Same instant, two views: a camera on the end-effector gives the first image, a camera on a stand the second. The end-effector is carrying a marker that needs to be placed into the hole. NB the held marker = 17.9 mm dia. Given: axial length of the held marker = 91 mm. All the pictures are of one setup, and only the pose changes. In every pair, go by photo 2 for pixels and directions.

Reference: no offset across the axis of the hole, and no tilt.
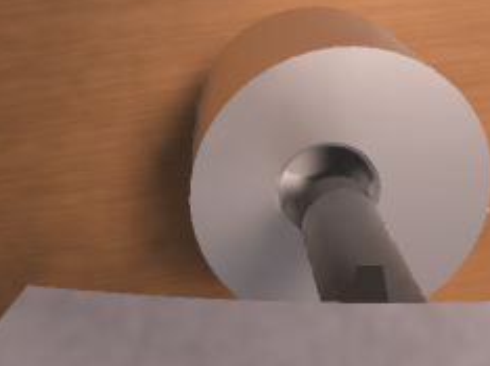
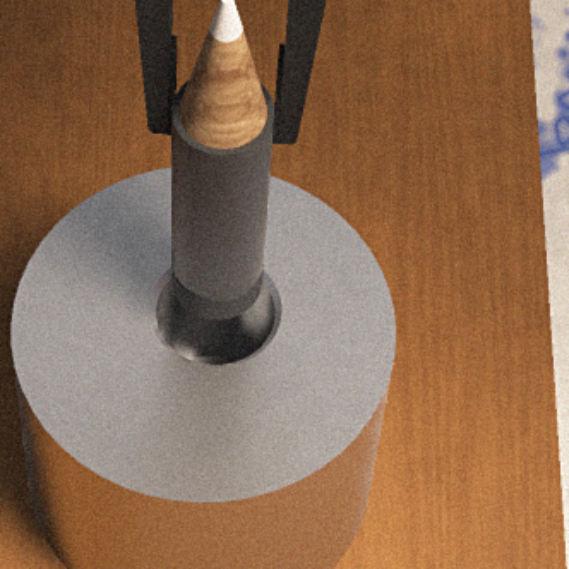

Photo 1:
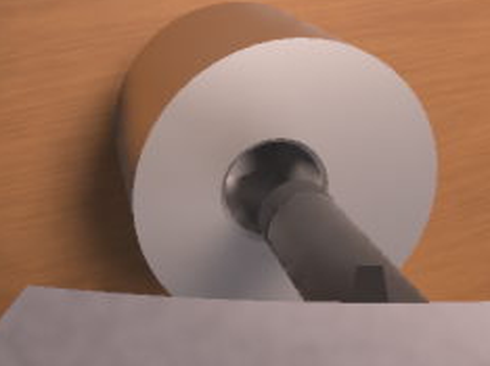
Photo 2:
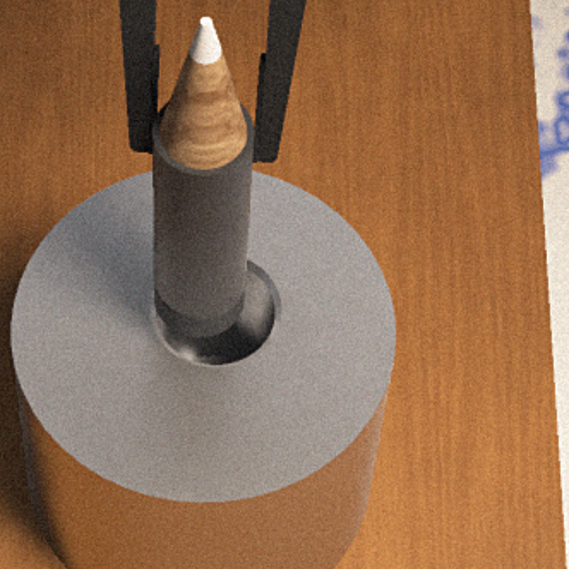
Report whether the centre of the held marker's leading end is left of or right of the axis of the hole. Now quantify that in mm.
Left, 3.3 mm

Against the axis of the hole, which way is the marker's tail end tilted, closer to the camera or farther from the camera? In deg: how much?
0°
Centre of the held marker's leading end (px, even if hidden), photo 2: (199, 300)

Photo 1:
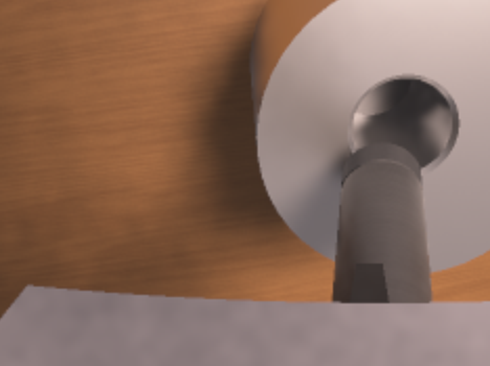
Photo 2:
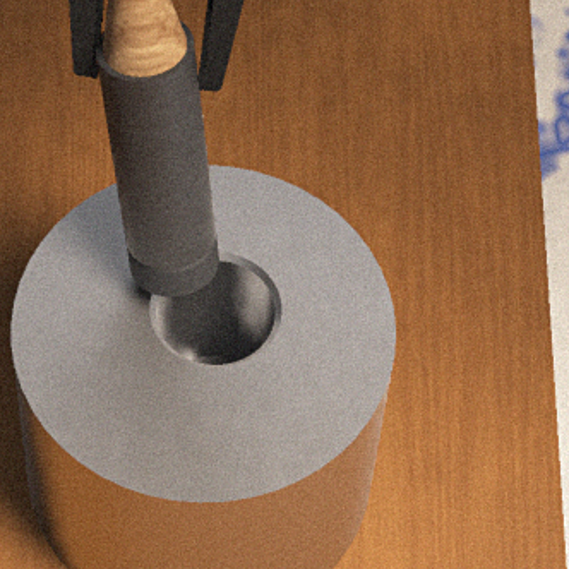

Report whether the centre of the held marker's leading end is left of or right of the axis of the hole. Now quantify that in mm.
Left, 8.3 mm

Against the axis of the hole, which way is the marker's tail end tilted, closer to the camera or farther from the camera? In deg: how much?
Farther, 11°
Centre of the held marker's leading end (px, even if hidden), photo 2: (175, 266)

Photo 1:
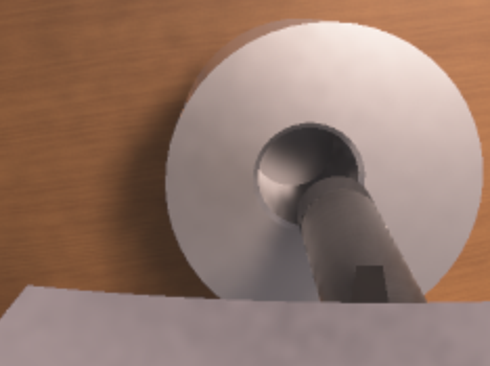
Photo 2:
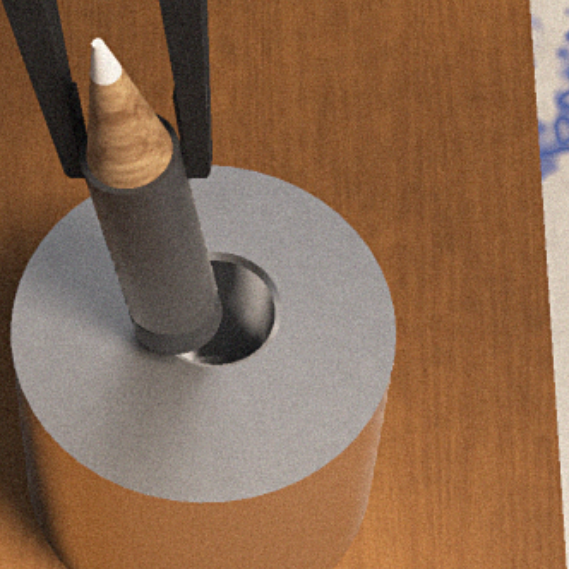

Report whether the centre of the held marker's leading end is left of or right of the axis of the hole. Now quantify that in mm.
Left, 7.4 mm

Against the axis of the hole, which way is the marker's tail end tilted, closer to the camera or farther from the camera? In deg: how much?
0°
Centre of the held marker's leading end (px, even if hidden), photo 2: (178, 317)

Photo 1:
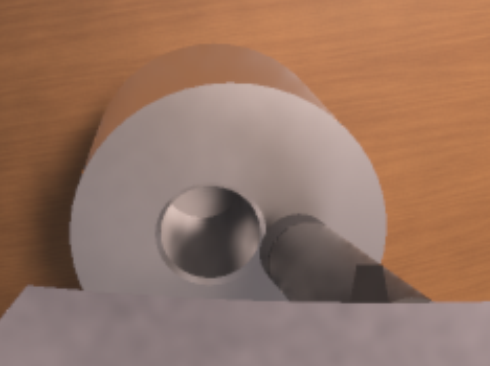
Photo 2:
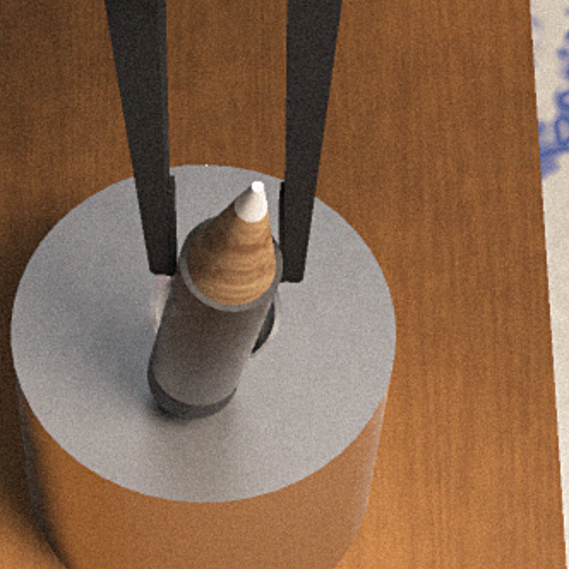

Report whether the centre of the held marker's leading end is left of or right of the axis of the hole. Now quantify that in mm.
Left, 4.3 mm

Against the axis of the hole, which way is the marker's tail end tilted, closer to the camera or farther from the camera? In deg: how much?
Closer, 8°
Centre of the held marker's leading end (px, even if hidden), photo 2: (192, 377)
